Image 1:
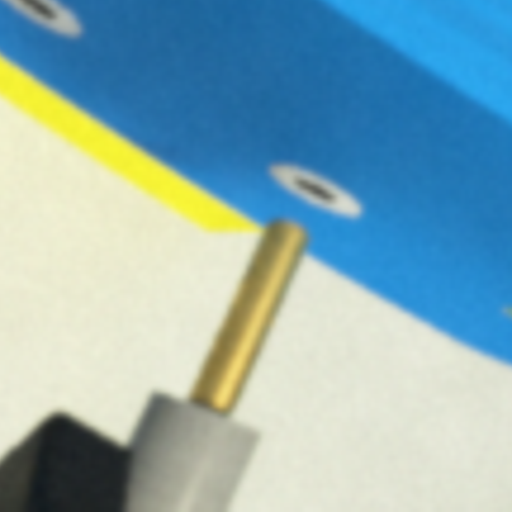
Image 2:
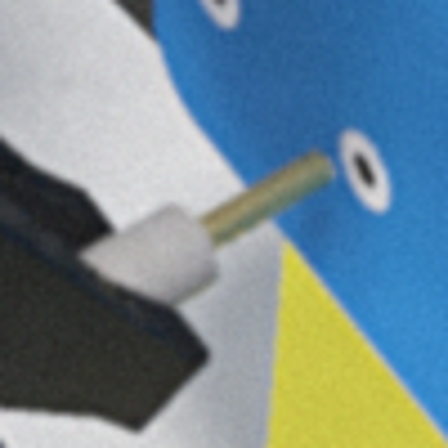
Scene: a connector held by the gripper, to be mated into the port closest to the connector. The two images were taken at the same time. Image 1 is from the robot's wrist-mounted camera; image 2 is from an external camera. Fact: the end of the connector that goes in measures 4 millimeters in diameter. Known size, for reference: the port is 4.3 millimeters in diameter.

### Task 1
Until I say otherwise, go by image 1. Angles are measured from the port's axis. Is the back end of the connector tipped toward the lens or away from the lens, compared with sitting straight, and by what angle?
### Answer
Away from the lens, 2°

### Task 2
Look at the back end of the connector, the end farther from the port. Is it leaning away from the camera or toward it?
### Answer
Away

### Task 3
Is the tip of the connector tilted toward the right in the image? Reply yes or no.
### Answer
no

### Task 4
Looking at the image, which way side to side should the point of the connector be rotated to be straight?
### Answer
Right

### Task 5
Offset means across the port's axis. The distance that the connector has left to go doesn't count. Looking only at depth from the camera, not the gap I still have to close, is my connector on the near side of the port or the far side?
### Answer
It's on the near side.

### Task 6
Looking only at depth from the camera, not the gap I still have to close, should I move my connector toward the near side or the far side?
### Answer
Toward the far side.

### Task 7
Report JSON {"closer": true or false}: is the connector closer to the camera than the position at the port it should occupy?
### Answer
{"closer": true}
